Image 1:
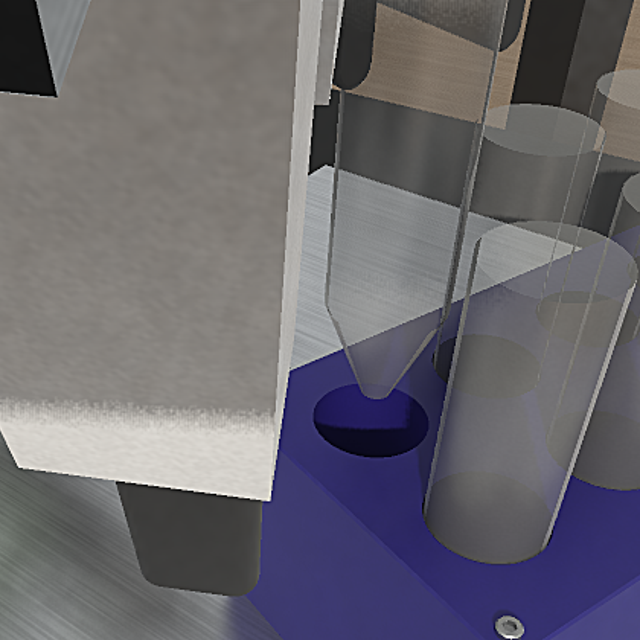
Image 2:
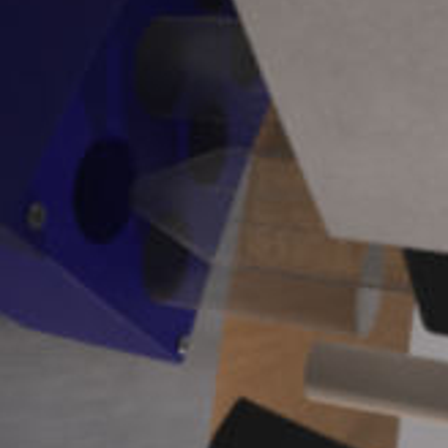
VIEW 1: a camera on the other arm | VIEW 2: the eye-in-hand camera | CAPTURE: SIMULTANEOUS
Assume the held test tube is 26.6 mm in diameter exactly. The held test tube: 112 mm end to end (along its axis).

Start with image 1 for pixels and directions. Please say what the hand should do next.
It's lined up and straight, so push it straight in.
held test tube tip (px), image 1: (375, 390)
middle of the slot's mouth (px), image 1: (370, 418)
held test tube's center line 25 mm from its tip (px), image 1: (387, 297)
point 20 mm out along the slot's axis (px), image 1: (379, 350)
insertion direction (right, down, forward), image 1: [0.00, 0.74, 0.68]
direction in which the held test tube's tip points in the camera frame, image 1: [-0.01, 0.73, 0.68]
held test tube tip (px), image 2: (136, 194)
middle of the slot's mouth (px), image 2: (106, 189)
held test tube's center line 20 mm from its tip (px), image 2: (207, 203)
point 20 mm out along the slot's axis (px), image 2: (174, 198)
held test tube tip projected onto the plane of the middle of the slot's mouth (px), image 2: (107, 190)
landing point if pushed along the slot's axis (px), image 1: (371, 419)
